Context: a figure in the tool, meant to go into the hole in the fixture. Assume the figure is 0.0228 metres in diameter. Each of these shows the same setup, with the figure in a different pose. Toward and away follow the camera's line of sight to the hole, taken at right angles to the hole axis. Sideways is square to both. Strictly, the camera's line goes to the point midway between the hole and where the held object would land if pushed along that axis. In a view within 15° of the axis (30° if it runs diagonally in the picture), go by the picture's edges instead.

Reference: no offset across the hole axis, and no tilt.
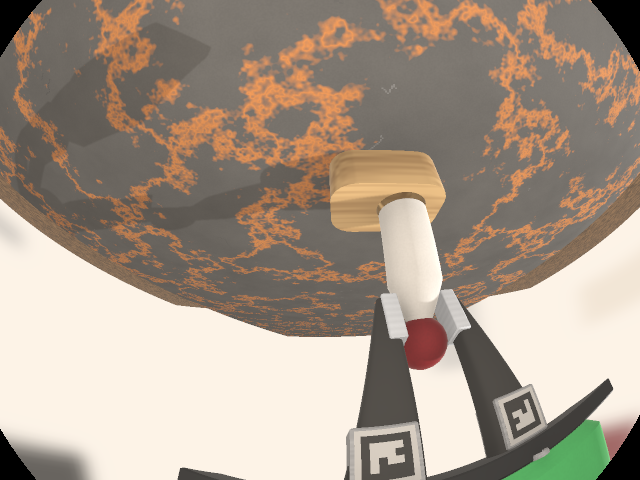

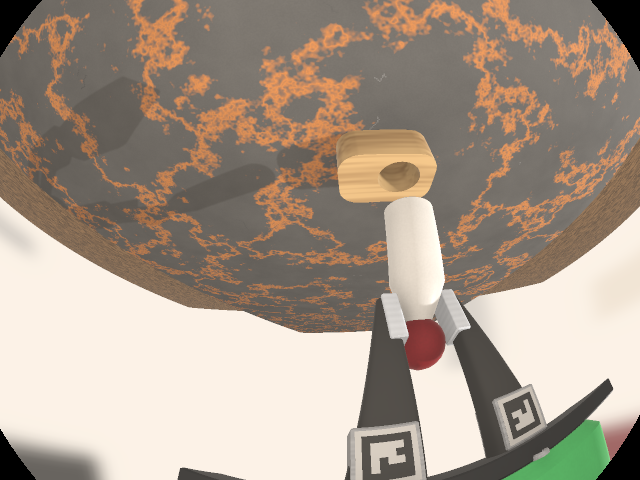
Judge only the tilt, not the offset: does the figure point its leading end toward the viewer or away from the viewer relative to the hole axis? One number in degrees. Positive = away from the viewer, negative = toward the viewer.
-2
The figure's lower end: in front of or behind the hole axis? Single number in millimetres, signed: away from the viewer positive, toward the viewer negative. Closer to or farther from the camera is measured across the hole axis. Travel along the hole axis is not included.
-6
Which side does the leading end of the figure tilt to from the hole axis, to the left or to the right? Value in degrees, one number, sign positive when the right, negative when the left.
4

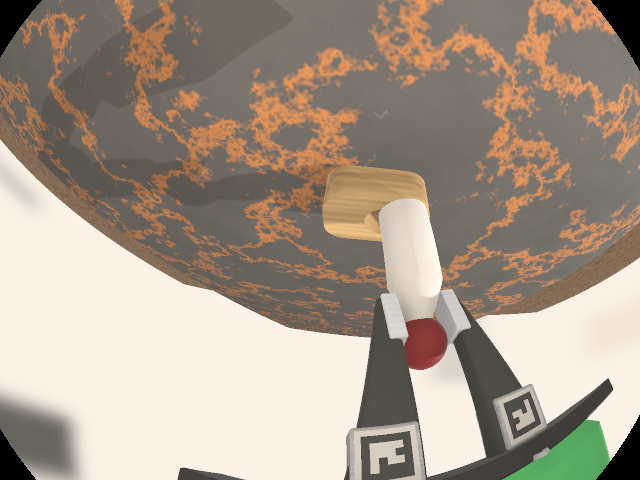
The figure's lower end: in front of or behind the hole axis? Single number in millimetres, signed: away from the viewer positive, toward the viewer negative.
-11
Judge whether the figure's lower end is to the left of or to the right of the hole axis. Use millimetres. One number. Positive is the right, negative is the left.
8
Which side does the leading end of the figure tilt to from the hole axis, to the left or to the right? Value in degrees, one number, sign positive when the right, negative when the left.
-8

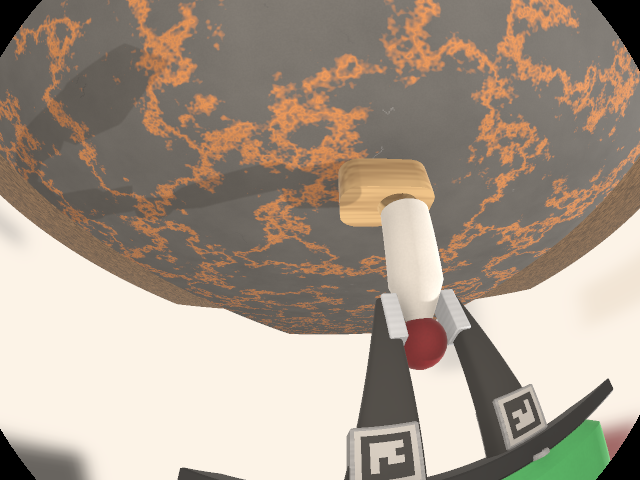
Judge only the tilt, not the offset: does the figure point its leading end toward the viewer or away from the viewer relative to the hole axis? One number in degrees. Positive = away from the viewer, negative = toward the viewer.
0
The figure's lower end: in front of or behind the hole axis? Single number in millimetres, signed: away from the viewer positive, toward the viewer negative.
-18
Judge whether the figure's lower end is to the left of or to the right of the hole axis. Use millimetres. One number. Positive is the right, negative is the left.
3
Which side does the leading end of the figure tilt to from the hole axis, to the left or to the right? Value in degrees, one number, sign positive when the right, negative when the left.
1

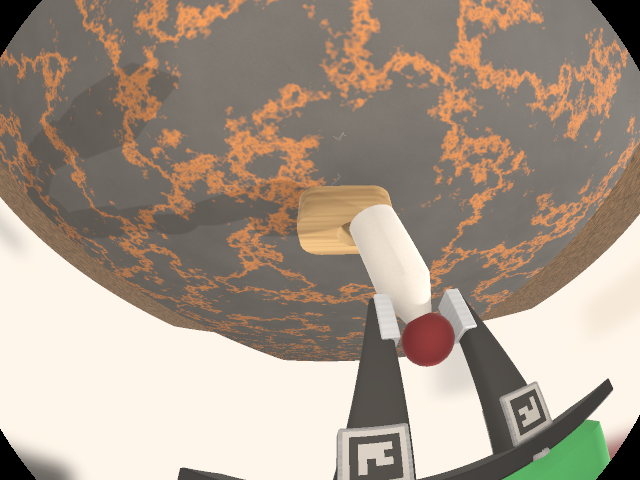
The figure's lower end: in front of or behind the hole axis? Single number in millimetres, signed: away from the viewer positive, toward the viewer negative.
-20
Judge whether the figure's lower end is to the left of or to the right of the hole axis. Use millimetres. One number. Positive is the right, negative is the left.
8
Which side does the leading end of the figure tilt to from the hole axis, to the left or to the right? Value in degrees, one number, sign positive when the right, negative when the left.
-16

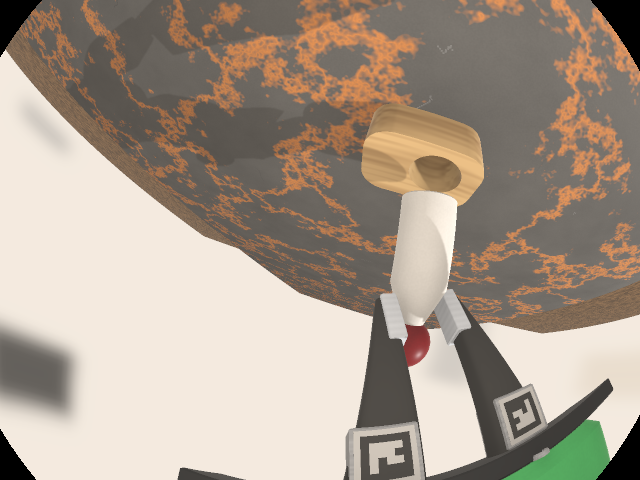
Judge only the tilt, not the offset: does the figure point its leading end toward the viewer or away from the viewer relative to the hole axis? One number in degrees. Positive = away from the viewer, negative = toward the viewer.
-19
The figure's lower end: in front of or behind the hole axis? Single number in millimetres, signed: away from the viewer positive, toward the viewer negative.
-2
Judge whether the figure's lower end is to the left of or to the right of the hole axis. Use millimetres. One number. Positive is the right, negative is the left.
-1
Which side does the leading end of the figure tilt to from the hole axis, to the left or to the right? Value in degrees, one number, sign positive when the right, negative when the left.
-2

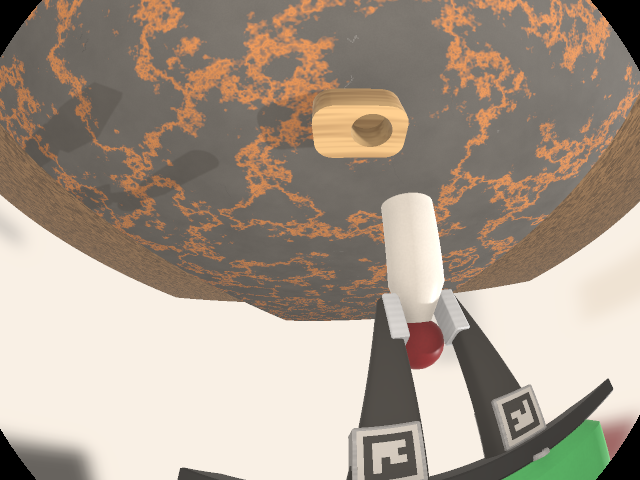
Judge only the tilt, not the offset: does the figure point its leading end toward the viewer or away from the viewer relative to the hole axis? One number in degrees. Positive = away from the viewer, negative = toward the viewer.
-9
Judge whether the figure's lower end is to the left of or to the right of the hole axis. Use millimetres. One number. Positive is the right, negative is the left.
8
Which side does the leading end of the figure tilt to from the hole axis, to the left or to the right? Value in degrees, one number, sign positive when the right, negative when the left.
3
